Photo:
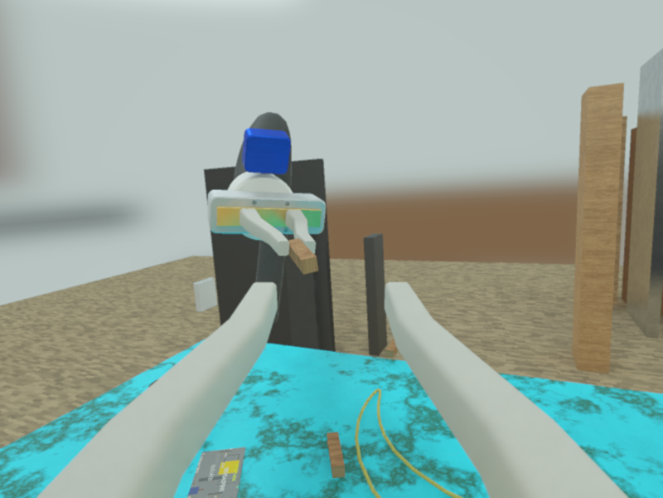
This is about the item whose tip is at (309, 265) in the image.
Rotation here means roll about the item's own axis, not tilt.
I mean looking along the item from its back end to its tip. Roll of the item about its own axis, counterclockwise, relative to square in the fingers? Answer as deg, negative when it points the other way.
-13
